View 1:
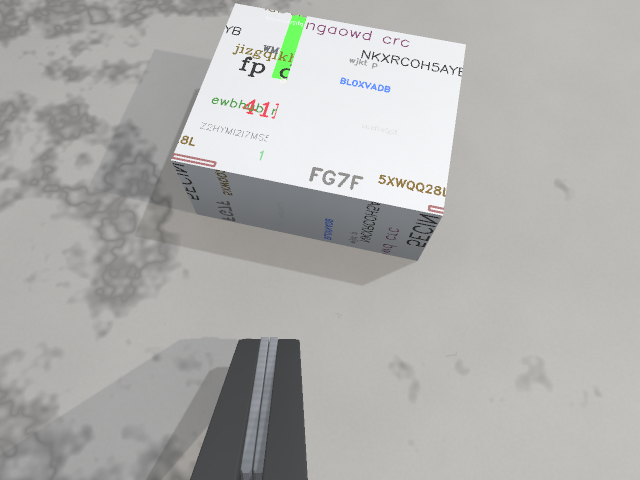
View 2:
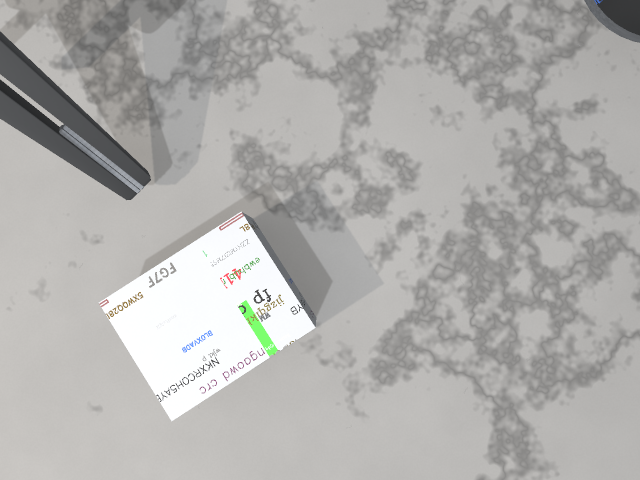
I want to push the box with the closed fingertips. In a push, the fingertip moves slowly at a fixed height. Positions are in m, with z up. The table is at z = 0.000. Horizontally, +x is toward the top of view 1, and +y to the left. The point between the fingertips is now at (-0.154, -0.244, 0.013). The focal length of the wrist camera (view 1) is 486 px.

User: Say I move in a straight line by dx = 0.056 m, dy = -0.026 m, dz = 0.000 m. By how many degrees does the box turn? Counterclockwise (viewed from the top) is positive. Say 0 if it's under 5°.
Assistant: 23

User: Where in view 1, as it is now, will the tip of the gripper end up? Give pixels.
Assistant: (367, 157)

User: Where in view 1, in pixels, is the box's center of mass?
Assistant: (326, 132)

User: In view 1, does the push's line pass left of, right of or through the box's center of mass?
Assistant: Right of it
